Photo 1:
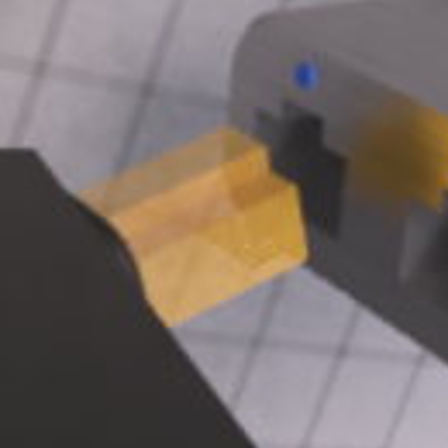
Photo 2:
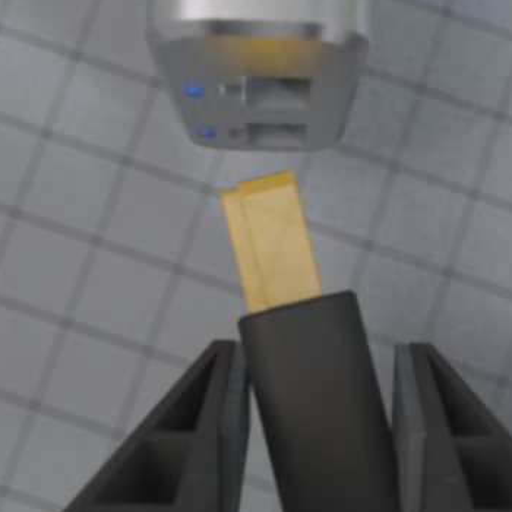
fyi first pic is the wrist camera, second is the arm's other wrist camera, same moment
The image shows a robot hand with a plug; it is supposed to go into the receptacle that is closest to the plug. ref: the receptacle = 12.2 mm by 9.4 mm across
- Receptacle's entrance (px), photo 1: x=296, y=172
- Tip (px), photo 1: x=259, y=194
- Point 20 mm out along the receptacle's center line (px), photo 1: x=86, y=212
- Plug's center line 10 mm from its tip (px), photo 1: x=151, y=245
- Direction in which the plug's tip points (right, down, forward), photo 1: [0.88, -0.37, 0.29]
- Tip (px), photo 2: x=266, y=183
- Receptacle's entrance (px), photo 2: x=276, y=135
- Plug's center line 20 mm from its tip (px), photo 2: x=306, y=346
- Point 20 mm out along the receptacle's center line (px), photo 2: x=272, y=294
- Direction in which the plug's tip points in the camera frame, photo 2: [-0.24, -0.97, 0.09]
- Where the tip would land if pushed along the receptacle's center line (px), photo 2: x=267, y=126
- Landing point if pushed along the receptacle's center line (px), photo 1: x=330, y=180

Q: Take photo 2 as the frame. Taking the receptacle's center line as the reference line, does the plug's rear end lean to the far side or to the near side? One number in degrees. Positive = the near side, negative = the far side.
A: 0

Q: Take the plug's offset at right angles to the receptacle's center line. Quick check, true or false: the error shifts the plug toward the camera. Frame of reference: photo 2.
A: True

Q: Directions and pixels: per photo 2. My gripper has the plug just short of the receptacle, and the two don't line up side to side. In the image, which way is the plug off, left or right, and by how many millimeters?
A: Left, 1.1 mm

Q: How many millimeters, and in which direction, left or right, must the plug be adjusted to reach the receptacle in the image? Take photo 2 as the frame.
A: 1.1 mm, right

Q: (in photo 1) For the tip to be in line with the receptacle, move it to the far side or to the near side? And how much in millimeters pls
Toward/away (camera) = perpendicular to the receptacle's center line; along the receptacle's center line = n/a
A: 4.3 mm to the far side

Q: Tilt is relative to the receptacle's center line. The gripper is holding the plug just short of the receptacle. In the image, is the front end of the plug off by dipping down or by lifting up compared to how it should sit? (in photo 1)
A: up
